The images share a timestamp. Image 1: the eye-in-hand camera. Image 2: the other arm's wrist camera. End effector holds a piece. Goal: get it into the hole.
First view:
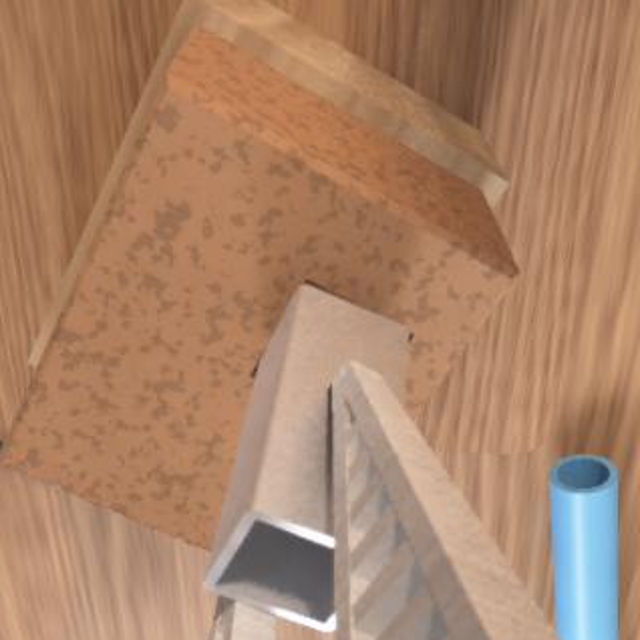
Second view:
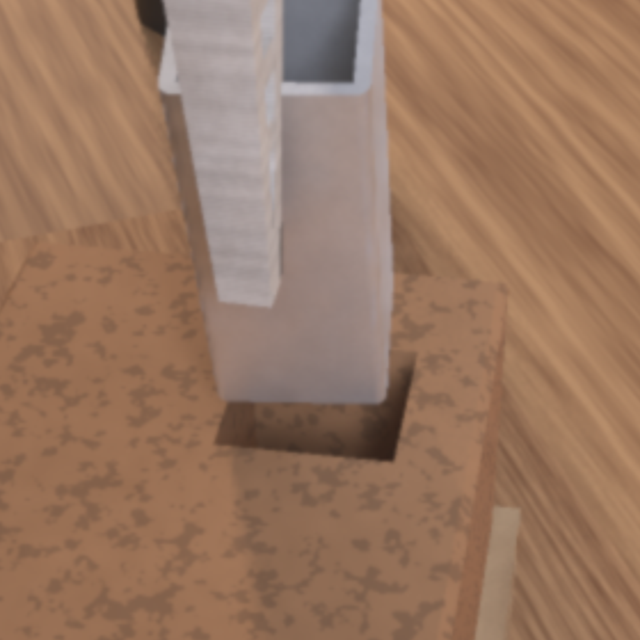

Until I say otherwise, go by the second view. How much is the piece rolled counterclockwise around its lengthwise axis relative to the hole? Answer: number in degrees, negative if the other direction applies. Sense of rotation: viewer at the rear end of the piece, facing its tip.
5.4
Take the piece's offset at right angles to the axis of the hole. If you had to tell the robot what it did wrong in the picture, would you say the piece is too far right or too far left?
I'd say it's too far left.
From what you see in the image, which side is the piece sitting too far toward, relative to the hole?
The left
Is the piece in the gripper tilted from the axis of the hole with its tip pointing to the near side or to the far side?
far side
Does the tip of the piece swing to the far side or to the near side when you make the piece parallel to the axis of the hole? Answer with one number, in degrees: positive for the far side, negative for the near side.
-14.1
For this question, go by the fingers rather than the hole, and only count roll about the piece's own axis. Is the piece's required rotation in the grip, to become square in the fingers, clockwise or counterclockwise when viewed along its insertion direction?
Clockwise
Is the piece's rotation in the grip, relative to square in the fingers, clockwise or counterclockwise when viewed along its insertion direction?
Counterclockwise
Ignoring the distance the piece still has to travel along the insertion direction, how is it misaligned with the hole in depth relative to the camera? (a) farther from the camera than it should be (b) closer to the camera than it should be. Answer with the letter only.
a
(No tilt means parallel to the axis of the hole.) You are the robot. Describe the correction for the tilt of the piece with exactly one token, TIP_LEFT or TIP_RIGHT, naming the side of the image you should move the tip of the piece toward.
TIP_LEFT
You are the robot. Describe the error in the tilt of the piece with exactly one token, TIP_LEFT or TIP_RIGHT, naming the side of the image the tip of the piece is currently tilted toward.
TIP_RIGHT
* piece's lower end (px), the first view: (332, 348)
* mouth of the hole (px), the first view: (330, 356)
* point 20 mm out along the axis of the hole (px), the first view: (331, 415)
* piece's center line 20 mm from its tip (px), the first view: (317, 431)
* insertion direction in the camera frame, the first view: [0.01, -0.56, 0.83]
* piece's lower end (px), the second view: (306, 336)
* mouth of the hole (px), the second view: (318, 396)
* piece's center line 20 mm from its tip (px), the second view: (294, 219)
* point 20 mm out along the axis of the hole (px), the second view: (315, 256)
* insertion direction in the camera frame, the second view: [0.00, 0.71, 0.70]
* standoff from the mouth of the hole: 6 mm
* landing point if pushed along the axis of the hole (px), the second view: (308, 374)
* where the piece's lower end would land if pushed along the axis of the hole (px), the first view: (331, 332)
